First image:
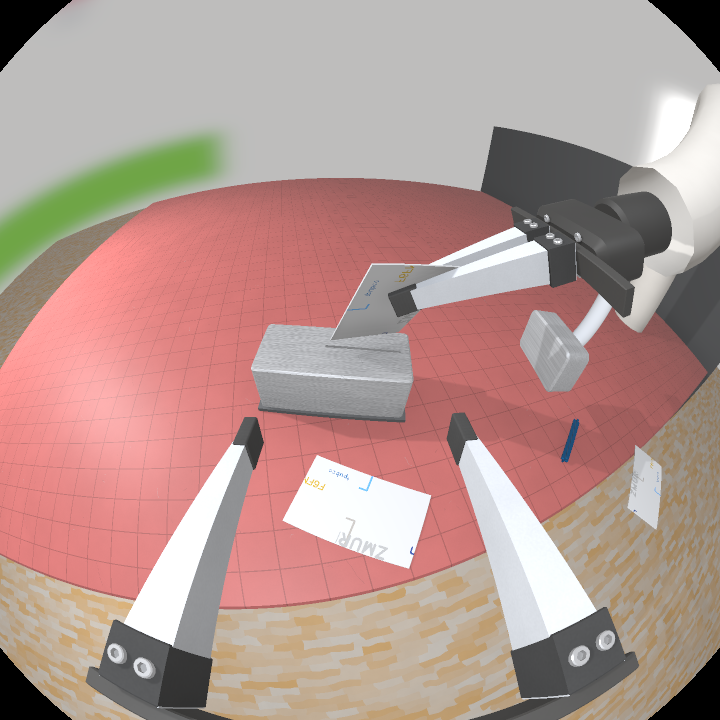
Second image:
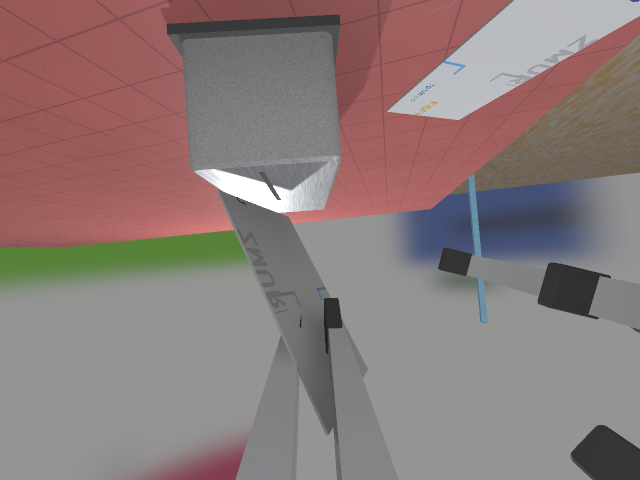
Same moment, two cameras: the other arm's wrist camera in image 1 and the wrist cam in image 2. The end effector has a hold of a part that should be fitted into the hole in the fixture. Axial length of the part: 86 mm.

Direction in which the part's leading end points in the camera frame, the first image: [-0.30, 0.33, 0.89]
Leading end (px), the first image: (365, 335)
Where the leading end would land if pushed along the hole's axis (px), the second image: (258, 189)

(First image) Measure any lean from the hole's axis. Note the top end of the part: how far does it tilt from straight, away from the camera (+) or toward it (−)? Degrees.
-23°

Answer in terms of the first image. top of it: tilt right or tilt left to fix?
left

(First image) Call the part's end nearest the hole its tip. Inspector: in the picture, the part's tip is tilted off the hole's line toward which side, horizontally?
Left

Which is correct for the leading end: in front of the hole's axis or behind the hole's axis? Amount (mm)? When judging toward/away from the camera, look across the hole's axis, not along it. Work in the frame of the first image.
6.1 mm behind

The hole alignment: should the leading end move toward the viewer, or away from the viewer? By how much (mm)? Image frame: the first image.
6.1 mm toward
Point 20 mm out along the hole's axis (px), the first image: (365, 327)

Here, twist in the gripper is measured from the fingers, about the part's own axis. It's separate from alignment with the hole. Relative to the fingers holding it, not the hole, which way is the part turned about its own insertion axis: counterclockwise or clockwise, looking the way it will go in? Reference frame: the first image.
Counterclockwise

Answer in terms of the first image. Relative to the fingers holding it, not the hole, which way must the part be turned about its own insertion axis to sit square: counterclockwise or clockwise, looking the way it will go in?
Clockwise
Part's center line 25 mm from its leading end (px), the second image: (283, 253)
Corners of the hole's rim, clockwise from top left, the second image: (258, 172), (264, 171), (281, 199), (277, 200)

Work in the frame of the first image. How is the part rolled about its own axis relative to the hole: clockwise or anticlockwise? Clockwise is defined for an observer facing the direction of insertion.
Anticlockwise

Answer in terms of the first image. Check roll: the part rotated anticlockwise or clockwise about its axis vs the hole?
Anticlockwise
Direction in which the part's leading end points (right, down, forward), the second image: [-0.46, -0.85, 0.27]
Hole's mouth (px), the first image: (362, 348)
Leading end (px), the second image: (259, 206)
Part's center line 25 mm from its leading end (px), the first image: (378, 320)
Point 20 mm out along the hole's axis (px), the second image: (275, 232)
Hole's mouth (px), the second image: (272, 189)
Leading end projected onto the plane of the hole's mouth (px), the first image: (364, 343)

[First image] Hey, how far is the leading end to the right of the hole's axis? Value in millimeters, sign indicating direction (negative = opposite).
1.1

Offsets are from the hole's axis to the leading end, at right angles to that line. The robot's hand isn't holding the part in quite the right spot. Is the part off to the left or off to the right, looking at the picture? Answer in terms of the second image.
It's off to the left.

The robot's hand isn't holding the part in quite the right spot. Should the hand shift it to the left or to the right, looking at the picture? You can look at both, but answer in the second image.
It should shift it to the right.
